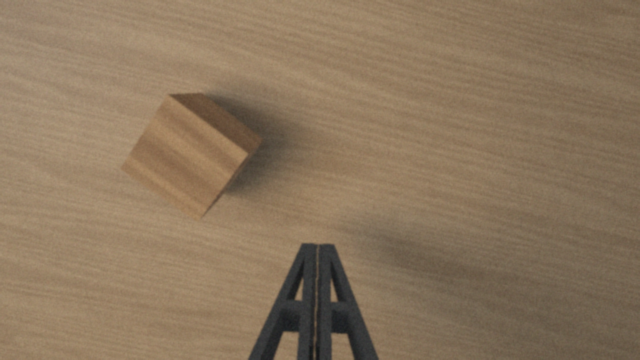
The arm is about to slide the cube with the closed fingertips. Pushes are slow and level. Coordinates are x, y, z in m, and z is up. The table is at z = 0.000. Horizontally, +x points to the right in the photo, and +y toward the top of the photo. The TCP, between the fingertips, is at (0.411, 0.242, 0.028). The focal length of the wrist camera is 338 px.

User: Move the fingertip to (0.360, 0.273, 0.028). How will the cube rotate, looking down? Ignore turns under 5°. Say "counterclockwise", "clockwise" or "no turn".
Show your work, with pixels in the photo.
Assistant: The push goes from (317, 250) to (175, 169).
In the photo, it goes mostly left.
The center of mass is at (199, 152). Projected to the push's height, it's at (188, 159).
The push's line passes below the center of mass.
Pushing left, below the center of mass, turns it clockwise.
Answer: clockwise

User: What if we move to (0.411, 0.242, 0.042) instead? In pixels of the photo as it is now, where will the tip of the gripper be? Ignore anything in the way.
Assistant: (317, 270)
